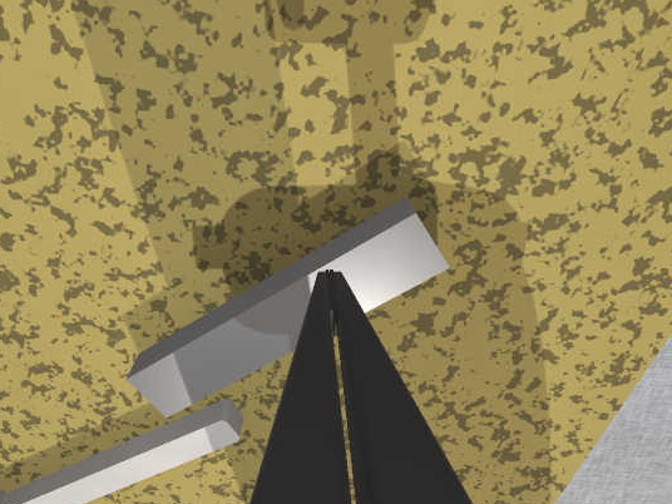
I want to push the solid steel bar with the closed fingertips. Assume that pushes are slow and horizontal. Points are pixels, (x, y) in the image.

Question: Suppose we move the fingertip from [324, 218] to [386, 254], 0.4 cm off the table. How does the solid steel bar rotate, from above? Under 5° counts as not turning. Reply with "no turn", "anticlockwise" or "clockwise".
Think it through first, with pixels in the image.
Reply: In the image, it goes mostly right.
The center of mass is at [277, 315]. Projected to the push's height, it's at [278, 308].
The push's line passes above the center of mass.
Pushing right, above the center of mass, turns it clockwise.
Answer: clockwise
